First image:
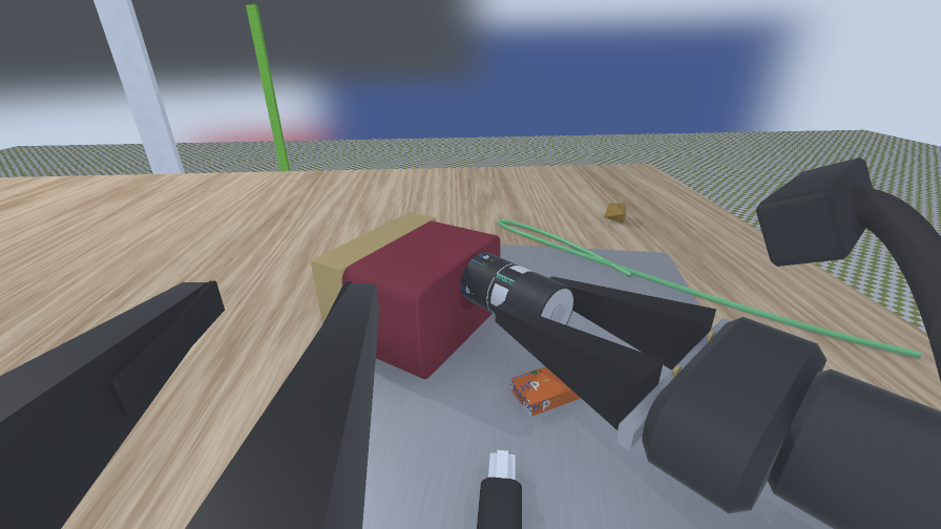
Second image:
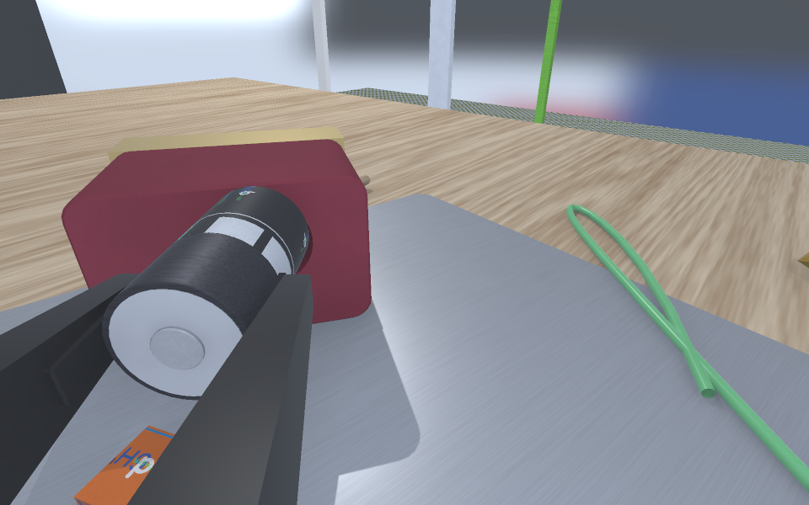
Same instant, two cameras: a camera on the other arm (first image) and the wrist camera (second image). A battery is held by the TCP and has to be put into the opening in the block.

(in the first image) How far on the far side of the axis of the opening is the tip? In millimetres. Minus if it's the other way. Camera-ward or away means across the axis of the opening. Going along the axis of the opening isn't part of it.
-4.4
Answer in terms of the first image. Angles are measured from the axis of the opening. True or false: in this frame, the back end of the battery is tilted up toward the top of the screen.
False
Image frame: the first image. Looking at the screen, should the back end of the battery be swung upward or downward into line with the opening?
upward
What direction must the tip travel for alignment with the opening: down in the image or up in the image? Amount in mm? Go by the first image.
6.0 mm down
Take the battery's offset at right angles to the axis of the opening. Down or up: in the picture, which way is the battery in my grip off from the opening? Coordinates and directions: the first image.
up
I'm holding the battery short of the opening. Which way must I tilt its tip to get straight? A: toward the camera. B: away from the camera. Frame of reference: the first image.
A
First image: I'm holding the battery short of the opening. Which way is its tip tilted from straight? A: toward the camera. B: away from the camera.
B
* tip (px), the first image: (479, 276)
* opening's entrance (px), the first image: (473, 284)
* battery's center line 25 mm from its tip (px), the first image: (508, 290)
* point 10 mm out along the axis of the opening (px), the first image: (487, 288)
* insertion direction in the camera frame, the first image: [-0.85, -0.23, 0.47]
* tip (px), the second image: (261, 231)
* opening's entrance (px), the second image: (265, 244)
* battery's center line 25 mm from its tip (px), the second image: (235, 267)
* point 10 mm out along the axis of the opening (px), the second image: (265, 257)
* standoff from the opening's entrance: 4.4 mm
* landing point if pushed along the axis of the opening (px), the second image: (261, 226)
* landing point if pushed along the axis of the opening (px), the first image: (473, 275)
